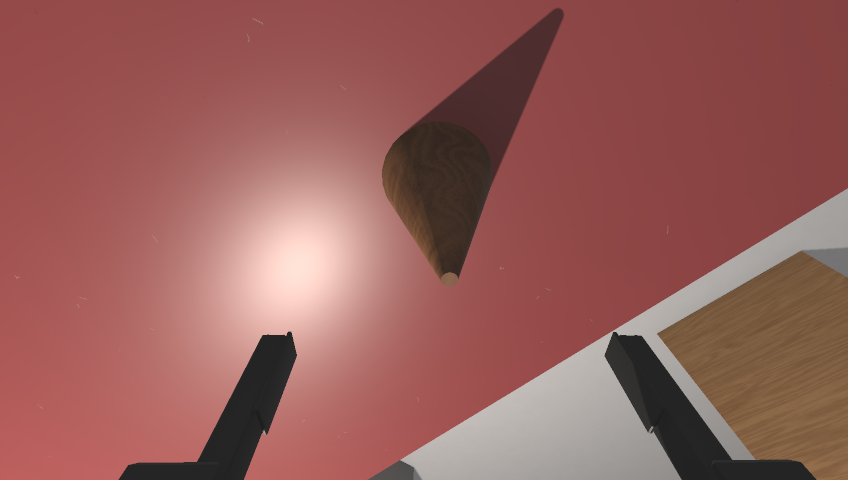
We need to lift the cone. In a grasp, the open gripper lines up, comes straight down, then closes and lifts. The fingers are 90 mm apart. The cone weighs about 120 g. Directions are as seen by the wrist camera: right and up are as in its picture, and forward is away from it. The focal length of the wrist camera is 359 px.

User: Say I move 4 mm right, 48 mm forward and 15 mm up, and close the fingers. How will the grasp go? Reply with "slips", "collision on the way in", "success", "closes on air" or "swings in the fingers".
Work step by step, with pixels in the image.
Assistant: Open fingertips: (345, 273) and (559, 274)
Their height above the table: 112 mm
Way in: clear.
The fingers overlap it by 5 mm from their tips.
Width at the pads: 9 mm
Once gripped, the pads press on it about 15° from head-on.
Weight: about 120 g
Center of mass: (439, 196), 0 mm horizontally from the middle of where it's gripped
The pads can hold that.
Answer: success

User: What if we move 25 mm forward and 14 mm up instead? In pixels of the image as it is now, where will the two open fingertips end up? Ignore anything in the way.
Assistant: (320, 284) and (572, 285)

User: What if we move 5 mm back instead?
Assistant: (287, 348) and (617, 349)

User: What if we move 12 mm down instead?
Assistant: (294, 386) and (608, 386)

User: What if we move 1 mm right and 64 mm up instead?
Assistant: (299, 117) and (613, 121)

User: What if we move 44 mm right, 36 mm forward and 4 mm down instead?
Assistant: (441, 326) and (672, 327)

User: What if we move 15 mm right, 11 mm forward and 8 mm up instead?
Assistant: (354, 306) and (637, 307)

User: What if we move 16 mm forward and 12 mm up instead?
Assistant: (311, 293) and (583, 294)
